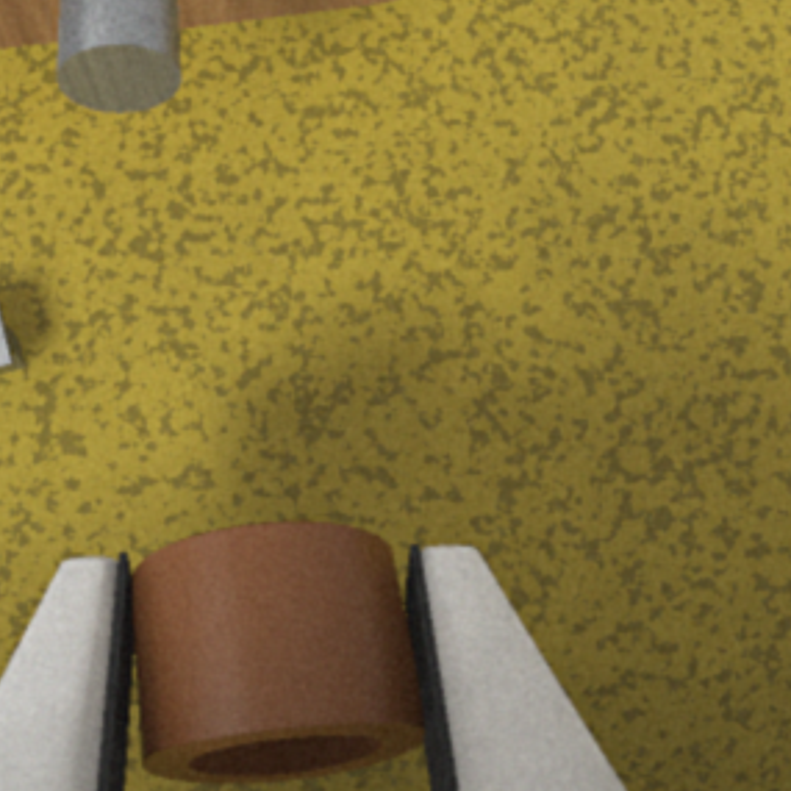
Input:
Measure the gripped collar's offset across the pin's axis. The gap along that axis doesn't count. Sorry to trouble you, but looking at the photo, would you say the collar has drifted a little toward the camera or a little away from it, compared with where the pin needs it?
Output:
away
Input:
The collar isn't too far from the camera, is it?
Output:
Yes, it is.
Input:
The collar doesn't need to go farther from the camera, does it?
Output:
No, it doesn't.
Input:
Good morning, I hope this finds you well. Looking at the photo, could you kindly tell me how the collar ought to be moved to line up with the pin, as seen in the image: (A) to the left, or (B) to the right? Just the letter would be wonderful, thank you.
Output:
A
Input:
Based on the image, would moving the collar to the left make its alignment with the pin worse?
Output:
No
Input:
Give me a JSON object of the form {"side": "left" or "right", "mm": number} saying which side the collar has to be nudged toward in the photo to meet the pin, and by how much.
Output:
{"side": "left", "mm": 10}
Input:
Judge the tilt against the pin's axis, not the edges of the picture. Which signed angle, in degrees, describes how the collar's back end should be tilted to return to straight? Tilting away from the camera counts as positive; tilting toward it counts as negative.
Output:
+14°
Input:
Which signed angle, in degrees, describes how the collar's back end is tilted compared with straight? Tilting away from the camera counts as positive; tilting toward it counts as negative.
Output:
-14°
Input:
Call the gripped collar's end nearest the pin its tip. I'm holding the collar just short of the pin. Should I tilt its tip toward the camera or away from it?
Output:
Toward the camera.
